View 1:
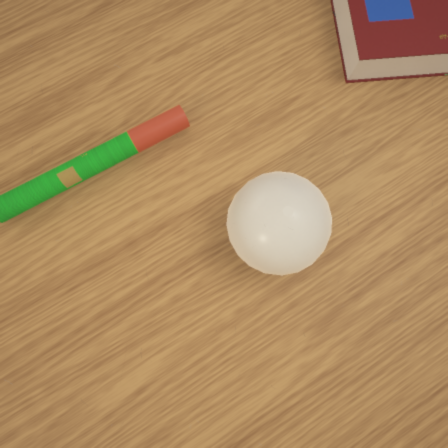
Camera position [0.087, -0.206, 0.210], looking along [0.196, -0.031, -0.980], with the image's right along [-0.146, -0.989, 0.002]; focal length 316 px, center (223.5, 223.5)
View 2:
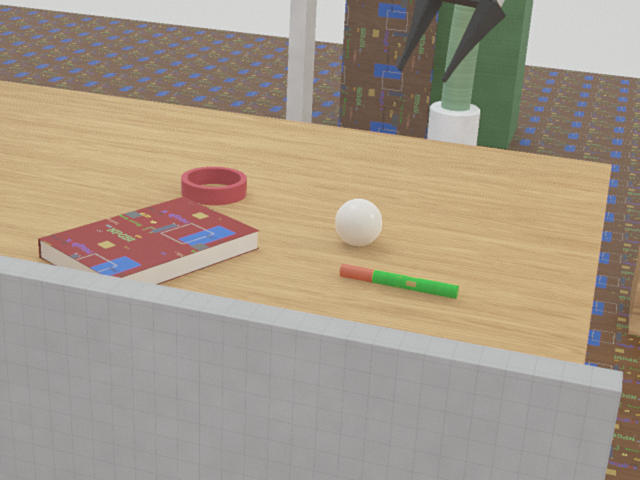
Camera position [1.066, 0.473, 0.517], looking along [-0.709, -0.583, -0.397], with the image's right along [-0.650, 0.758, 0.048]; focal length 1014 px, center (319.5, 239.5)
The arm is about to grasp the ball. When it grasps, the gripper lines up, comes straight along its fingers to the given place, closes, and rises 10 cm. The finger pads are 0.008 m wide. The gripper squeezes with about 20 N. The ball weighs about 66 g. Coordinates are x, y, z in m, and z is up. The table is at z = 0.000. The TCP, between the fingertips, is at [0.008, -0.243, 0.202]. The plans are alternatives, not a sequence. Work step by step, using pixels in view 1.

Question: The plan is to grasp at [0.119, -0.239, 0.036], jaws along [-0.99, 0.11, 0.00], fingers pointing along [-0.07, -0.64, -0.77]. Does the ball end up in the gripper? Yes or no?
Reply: Open fingertips: [268, 165] and [275, 282]
Their height above the table: 0.036 m
Way in: clear.
The fingers overlap it by 0.022 m from their tips.
Width at the pads: 0.055 m
Once gripped, the pads press on it about 15° from head-on.
Weight: about 66 g
Center of mass: [277, 223]
The pads can hold that.
Answer: Yes

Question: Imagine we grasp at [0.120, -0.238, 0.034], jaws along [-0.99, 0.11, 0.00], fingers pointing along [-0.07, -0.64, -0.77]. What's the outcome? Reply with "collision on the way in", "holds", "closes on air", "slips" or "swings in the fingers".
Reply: Open fingertips: [265, 165] and [273, 280]
Their height above the table: 0.034 m
Way in: clear.
The fingers overlap it by 0.023 m from their tips.
Width at the pads: 0.056 m
Once gripped, the pads press on it about 15° from head-on.
Weight: about 66 g
Center of mass: [277, 223]
The pads can hold that.
Answer: holds
